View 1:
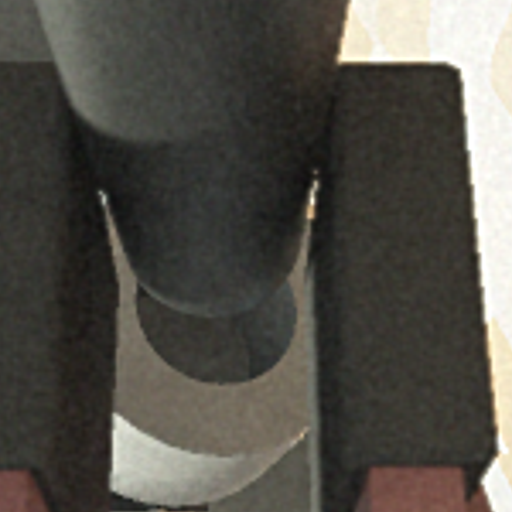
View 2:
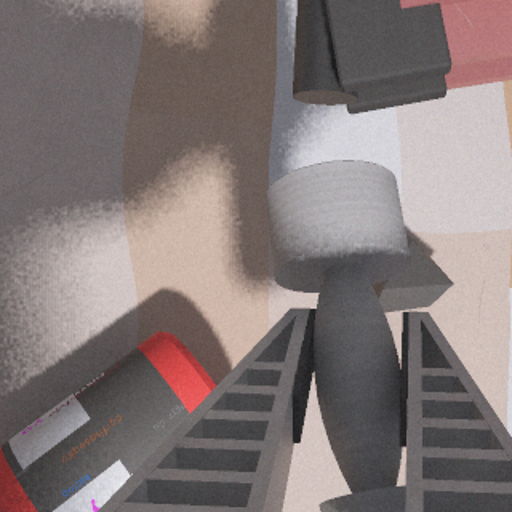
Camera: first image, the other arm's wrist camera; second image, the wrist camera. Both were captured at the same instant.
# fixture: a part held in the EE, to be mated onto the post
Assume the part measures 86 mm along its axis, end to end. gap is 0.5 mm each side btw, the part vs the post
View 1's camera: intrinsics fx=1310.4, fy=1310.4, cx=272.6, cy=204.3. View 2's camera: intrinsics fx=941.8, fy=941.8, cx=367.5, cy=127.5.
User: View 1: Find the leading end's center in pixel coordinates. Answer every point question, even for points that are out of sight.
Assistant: (217, 305)
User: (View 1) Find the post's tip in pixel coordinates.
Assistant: (212, 226)
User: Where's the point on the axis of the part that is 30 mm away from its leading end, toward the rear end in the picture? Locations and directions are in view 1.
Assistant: (136, 419)
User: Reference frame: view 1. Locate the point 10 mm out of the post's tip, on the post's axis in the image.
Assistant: (214, 261)
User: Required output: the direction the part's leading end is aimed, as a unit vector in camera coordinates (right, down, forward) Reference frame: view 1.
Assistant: [0.30, -0.44, -0.85]
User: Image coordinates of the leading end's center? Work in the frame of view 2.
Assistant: (331, 189)
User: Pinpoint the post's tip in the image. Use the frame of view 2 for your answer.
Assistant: (324, 98)
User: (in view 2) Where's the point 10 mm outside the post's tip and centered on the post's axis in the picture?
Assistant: (322, 151)
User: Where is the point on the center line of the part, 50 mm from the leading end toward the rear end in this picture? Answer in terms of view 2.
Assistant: (372, 476)
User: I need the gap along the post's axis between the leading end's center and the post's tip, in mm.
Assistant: 17.0 mm
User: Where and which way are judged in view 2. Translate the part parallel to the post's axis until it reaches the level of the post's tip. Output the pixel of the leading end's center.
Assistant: (334, 98)
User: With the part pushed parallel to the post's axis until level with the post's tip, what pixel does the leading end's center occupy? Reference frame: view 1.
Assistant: (213, 254)
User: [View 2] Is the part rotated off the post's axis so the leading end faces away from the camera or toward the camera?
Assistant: Away
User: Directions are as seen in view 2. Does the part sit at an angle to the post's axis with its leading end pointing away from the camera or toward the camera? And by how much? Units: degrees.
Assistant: Away, 17 deg
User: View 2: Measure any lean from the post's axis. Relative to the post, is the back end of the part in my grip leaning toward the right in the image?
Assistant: Yes
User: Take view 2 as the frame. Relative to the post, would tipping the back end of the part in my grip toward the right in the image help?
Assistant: No
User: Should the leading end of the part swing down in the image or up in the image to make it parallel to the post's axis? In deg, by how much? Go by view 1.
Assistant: Down, 11 deg
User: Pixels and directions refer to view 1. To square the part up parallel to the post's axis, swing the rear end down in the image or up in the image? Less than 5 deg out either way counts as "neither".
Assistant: Up
